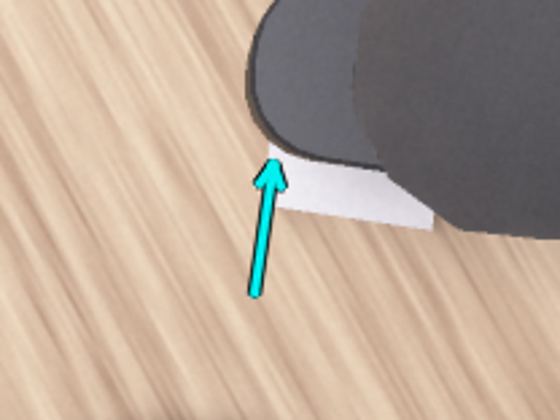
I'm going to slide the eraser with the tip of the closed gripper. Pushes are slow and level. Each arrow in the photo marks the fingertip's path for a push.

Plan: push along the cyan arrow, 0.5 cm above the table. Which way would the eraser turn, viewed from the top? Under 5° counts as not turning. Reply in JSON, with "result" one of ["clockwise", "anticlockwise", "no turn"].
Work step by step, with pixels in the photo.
The push goes from (254, 293) to (273, 164).
In the photo, it goes mostly up.
The center of mass is at (349, 182).
The push's line passes left of the center of mass.
Pushing up, left of the center of mass, turns it clockwise.
Answer: {"result": "clockwise"}
